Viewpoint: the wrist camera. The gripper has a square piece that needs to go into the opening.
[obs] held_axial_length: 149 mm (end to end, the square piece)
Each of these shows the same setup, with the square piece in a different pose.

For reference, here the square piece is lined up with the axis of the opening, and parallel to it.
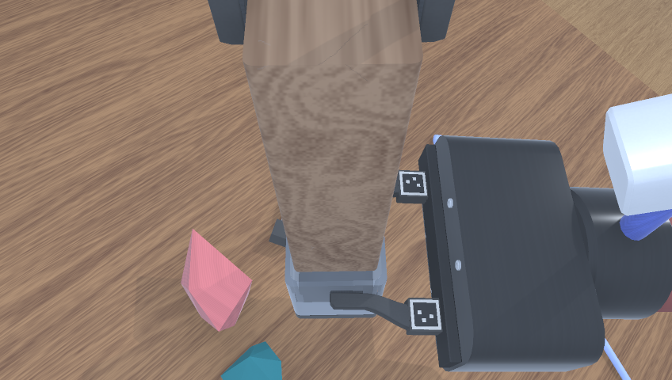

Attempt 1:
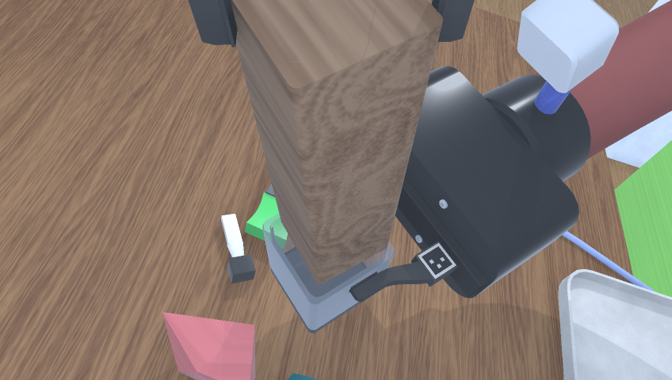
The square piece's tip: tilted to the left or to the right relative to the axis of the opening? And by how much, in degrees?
4° right
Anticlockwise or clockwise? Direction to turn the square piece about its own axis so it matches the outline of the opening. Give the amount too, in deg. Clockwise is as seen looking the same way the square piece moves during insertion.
4° anticlockwise
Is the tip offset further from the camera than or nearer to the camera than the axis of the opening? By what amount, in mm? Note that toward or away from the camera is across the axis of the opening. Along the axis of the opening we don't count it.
2.3 mm further
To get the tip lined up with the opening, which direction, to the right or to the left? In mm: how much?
2.2 mm left
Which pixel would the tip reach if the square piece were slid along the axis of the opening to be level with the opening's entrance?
(333, 235)
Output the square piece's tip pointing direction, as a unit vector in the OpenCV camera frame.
[0.00, 0.45, 0.89]

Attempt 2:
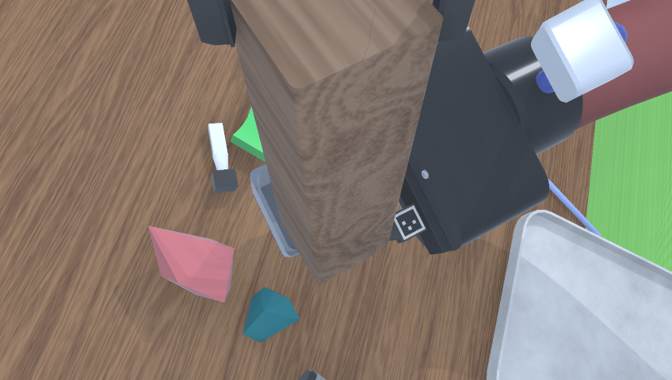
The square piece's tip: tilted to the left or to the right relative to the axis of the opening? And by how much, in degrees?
8° right
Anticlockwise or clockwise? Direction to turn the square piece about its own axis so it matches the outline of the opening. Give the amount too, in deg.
3° clockwise
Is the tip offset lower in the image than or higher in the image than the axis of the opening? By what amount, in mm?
20.8 mm lower
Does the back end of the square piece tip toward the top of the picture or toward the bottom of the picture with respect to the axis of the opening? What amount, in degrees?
19° up
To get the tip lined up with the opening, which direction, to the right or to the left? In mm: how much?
10.0 mm left
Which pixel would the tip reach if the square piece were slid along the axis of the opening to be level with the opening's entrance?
(330, 233)
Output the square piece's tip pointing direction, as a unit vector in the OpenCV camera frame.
[0.00, 0.45, 0.89]

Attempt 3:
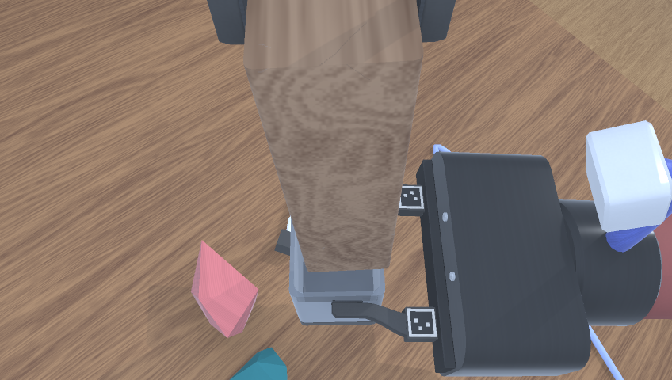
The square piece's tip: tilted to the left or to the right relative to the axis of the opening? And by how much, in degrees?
1° right
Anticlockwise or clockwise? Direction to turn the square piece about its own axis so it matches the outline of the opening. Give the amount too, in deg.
1° clockwise
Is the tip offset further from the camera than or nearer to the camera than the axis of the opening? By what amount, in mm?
0.7 mm further
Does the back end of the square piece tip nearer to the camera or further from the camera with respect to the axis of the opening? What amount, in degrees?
0°
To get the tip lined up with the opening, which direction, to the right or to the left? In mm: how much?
5.5 mm left
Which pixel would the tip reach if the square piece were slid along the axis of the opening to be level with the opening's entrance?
(346, 248)
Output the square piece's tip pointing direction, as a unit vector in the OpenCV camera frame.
[0.04, 0.45, 0.89]

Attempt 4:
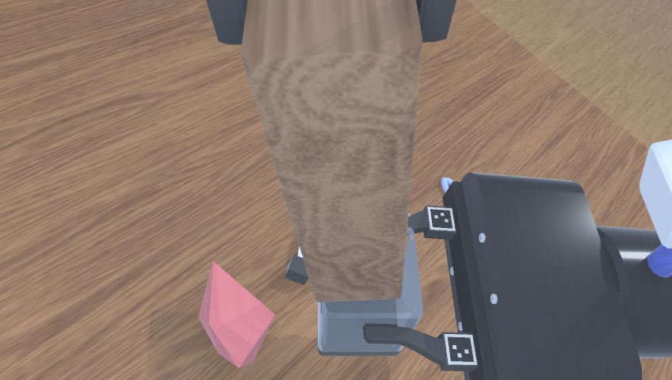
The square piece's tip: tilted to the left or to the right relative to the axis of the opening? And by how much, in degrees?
7° right
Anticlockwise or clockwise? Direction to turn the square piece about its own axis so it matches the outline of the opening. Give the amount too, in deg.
0°
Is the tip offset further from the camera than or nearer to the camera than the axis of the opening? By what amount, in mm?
3.7 mm nearer
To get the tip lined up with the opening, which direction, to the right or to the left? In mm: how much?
7.3 mm right
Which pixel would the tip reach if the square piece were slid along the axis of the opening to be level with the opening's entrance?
(354, 272)
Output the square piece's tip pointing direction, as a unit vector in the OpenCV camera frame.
[0.08, 0.55, 0.83]
